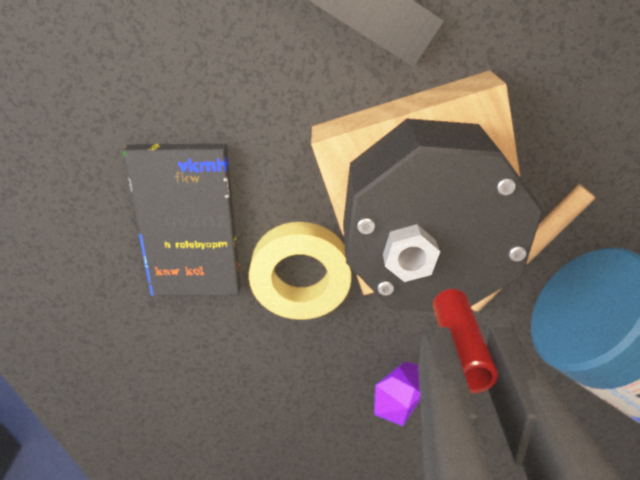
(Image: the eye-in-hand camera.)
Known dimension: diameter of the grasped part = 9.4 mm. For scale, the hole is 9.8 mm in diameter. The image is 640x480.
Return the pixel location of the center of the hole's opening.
(412, 259)
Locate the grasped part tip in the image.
(450, 303)
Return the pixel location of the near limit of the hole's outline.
(408, 247)
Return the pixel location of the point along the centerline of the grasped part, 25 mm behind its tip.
(473, 368)
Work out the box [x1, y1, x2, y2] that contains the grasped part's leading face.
[433, 289, 468, 317]
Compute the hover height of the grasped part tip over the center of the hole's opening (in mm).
36 mm
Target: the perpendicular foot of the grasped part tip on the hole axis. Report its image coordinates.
(431, 327)
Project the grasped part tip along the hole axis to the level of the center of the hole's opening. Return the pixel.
(427, 237)
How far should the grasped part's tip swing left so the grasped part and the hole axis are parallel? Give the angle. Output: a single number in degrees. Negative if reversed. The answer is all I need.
0
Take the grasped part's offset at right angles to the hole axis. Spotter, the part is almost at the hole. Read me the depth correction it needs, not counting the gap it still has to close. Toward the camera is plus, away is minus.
-6 mm
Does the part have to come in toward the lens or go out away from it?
out
